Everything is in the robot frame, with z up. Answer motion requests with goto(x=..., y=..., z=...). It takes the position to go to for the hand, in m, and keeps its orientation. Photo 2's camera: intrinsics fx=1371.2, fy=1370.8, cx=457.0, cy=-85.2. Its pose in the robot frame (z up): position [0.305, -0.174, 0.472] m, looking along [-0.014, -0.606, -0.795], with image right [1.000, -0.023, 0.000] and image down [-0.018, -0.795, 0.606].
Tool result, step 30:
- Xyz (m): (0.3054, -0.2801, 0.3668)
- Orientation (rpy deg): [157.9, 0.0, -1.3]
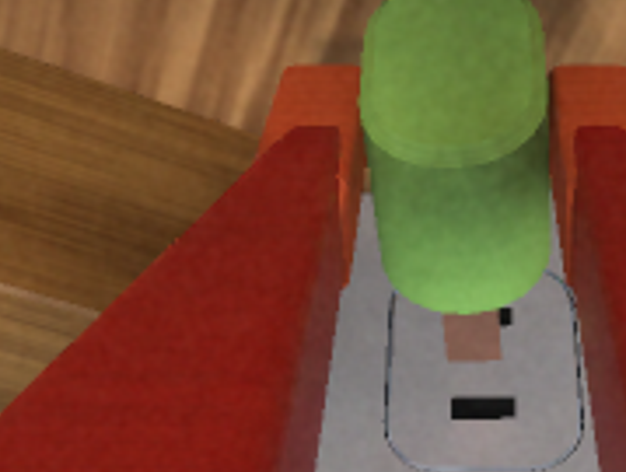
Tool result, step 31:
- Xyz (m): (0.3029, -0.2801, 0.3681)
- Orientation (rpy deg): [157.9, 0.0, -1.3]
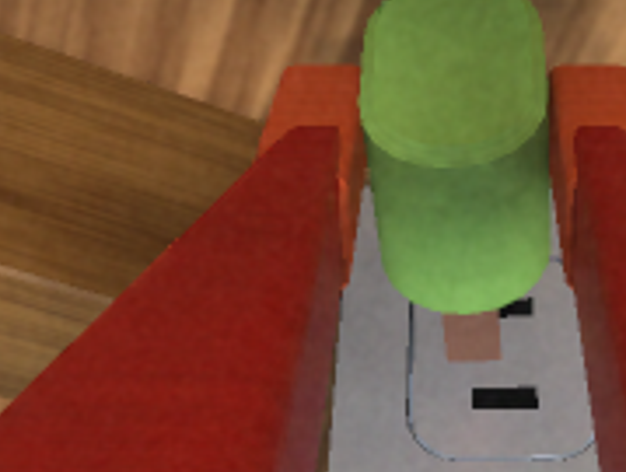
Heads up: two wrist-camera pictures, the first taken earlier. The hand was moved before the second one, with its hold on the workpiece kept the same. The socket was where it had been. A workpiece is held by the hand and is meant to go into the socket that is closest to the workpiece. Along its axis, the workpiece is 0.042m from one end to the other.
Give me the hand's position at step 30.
(0.3054, -0.2801, 0.3668)
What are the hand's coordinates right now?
(0.3029, -0.2801, 0.3681)
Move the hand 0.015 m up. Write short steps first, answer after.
Now at (0.3029, -0.2801, 0.3681)
Move by (0.0000, 0.0000, 0.0150)
x: 0.3029 + 0.0000 = 0.3029
y: -0.2801 + 0.0000 = -0.2801
z: 0.3681 + 0.0150 = 0.3831
Final answer: goto(x=0.3029, y=-0.2801, z=0.3831)
